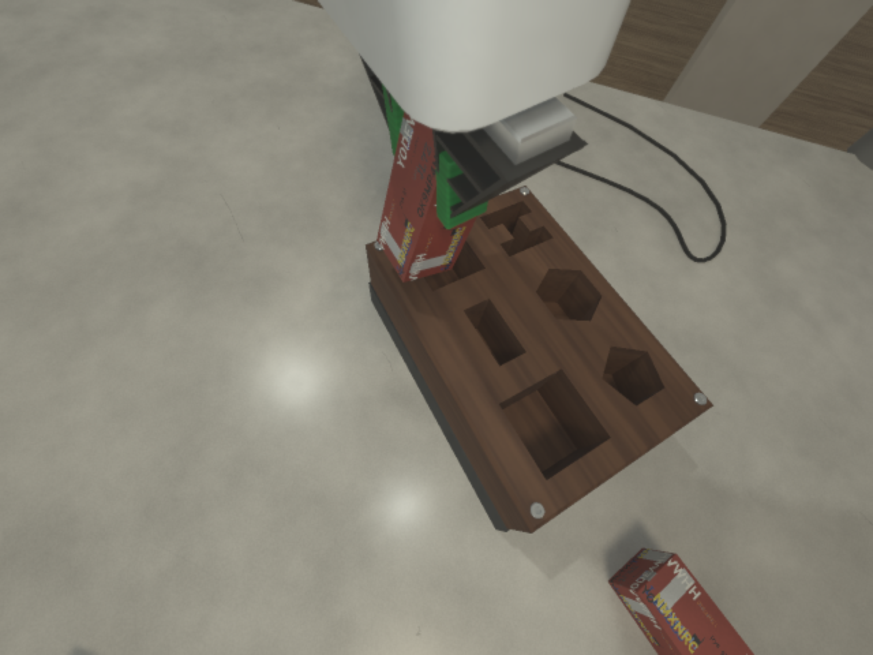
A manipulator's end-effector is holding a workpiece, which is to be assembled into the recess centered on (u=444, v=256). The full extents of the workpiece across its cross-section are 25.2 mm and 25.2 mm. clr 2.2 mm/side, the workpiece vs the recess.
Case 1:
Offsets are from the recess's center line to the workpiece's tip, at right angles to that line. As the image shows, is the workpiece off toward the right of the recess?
No
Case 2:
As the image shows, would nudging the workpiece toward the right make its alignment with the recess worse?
No
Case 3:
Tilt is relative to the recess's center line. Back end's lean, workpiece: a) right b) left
a
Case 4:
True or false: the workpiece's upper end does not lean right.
false
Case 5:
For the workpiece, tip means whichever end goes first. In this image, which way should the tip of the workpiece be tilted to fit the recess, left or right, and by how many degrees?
Right, 11 degrees
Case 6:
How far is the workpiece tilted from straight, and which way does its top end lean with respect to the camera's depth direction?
9 degrees, top end away from the camera
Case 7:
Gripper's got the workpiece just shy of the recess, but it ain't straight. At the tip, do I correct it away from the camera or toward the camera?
Away
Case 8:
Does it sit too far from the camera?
No.
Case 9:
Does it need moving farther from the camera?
Yes.
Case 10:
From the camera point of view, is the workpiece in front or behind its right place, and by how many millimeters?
In front, 10.7 mm
